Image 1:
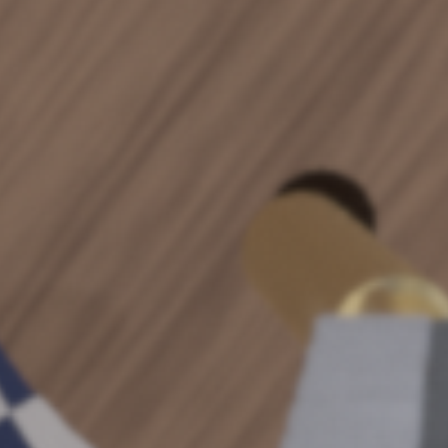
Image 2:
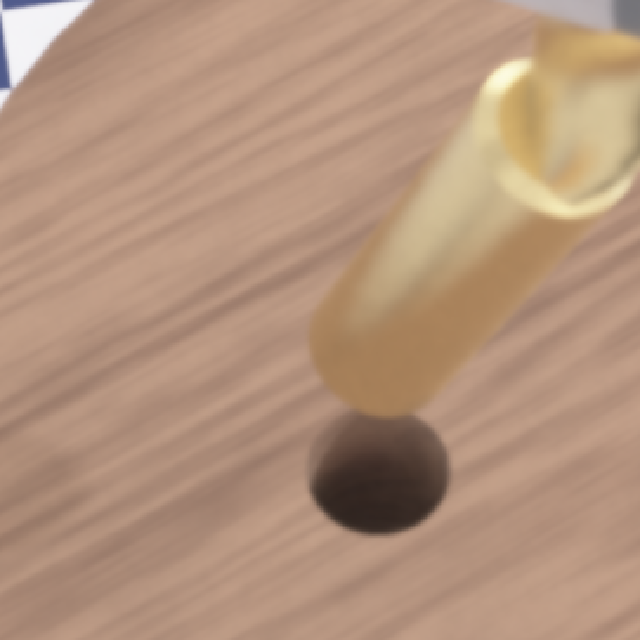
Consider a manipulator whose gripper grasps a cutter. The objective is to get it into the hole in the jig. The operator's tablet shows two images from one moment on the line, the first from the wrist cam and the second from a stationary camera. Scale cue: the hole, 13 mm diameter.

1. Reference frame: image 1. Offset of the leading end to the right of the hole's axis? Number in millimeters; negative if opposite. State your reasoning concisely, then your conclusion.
Leading end at (296, 248), hole at (321, 223)
Gap along the axis ≈ 18.6 mm
Pushed straight in, it lands at (313, 210)
Its miss has a component of 8.0 px to the left
Scale that way ≈ 8.53 px/mm
Offset = 8.0 / 8.53 = 0.9 mm
=> -0.9
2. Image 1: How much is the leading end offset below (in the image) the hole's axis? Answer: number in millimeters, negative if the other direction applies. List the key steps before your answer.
Leading end at (296, 248), hole at (321, 223)
Gap along the axis ≈ 18.6 mm
Pushed straight in, it lands at (313, 210)
Its miss has a component of 13.4 px toward the top of the picture
Scale that way ≈ 8.41 px/mm
Offset = 13.4 / 8.41 = 1.6 mm
=> -1.6
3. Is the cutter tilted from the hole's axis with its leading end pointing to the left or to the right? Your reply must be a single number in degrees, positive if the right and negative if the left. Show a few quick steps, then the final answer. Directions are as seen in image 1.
Leading end at (296, 248)
20 mm back along its center line: (339, 290)
If it were straight, that would be at (273, 296)
The difference has a component of 64.4 px to the right
At about 9.96 px/mm, that's 64.4 / 9.96 = 6.5 mm
Its back end leans asin(6.5 / 20) = 19° that way, so its leading end points to the left
=> -19
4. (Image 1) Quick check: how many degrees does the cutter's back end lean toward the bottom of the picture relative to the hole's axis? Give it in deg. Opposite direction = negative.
-1
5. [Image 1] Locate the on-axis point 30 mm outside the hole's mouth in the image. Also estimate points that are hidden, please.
(293, 289)
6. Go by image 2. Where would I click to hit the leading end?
(375, 352)
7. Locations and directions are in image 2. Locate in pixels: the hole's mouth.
(378, 470)
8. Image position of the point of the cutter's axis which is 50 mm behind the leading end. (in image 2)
(601, 83)
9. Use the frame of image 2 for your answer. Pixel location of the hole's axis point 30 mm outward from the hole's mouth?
(379, 303)
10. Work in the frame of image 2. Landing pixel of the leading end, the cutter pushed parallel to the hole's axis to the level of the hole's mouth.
(374, 452)
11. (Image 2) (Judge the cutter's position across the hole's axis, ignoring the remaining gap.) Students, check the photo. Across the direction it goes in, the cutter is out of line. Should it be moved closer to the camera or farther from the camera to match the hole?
Closer
